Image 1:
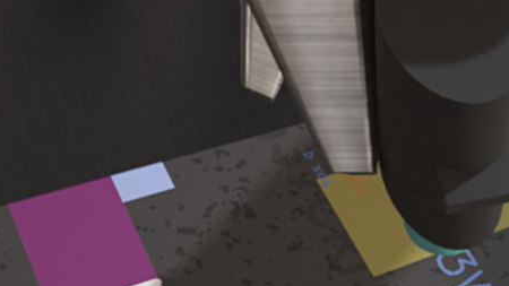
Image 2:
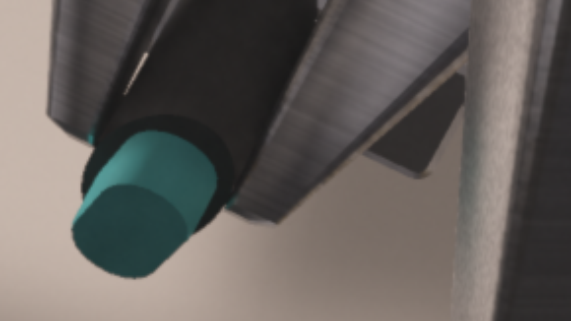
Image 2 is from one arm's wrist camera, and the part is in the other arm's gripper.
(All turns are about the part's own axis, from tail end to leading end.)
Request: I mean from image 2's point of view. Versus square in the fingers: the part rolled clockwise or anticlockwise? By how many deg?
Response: clockwise, 13°
